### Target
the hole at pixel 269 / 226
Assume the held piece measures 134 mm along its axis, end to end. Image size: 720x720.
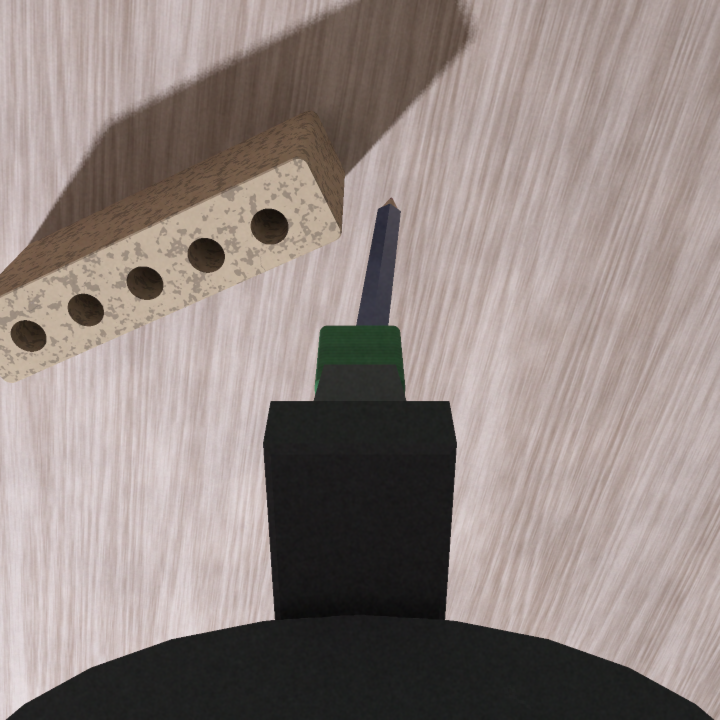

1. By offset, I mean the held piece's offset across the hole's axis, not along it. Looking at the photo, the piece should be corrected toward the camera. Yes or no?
No

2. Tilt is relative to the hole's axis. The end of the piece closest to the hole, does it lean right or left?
It leans right.

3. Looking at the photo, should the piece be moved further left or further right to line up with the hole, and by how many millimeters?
Further left, 36.5 mm
